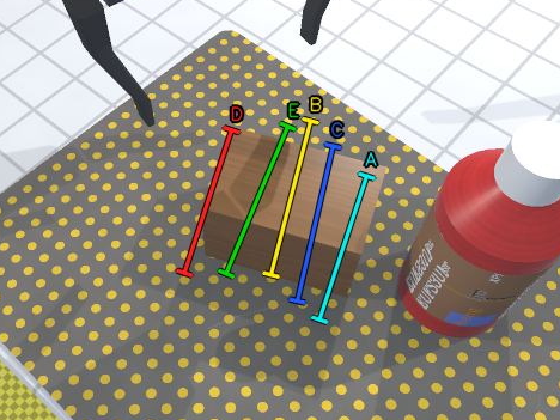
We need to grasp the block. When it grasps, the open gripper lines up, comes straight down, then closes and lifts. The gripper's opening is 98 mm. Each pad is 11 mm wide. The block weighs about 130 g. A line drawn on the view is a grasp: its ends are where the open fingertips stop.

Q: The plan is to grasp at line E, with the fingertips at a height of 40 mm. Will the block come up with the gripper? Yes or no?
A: Yes
